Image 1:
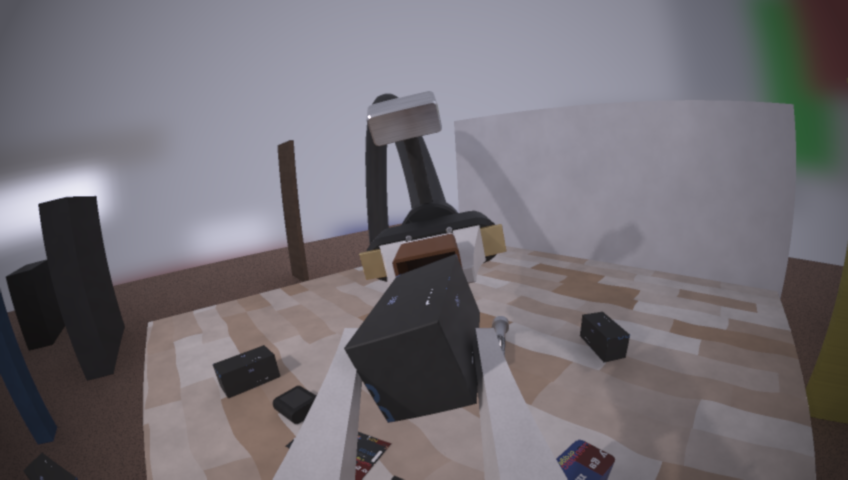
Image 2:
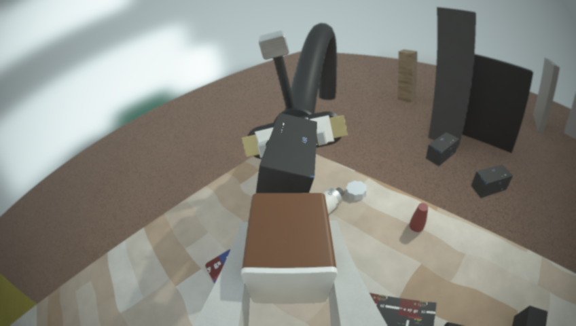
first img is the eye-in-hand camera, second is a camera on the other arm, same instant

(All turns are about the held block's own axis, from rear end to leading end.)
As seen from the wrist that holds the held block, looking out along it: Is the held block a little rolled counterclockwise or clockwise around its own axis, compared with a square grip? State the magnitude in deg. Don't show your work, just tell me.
Counterclockwise, 23.7°
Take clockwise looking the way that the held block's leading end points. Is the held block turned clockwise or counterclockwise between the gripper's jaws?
Counterclockwise
